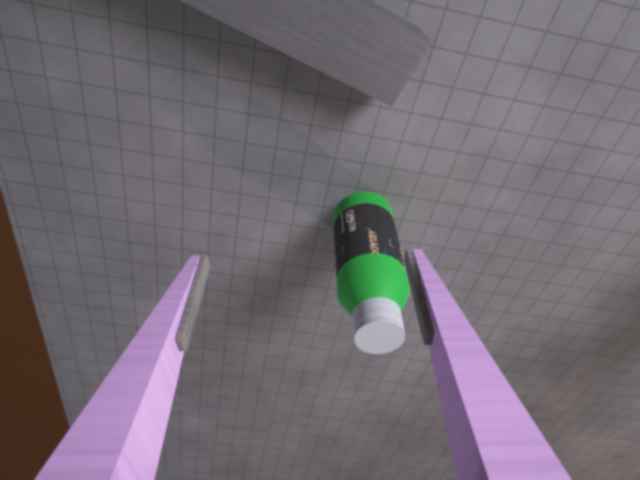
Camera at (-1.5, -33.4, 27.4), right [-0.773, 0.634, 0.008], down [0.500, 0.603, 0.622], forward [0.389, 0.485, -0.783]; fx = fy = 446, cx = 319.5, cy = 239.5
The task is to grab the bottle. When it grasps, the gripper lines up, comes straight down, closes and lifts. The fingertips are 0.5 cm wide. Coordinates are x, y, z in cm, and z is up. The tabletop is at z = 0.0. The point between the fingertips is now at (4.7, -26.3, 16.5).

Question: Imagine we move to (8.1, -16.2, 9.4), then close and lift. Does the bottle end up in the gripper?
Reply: Yes.

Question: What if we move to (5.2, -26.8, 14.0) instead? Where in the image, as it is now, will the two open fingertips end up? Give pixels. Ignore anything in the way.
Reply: (201, 214) and (374, 209)

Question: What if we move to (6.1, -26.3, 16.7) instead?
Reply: (179, 284) and (369, 279)

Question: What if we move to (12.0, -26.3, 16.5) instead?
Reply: (82, 350) and (245, 346)

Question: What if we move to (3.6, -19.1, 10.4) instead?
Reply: (357, 253) and (484, 249)

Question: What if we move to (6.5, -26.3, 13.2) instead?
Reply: (193, 228) and (352, 223)

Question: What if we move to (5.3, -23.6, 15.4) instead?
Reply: (259, 290) and (427, 285)

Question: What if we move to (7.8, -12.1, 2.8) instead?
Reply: (359, 270) and (444, 268)
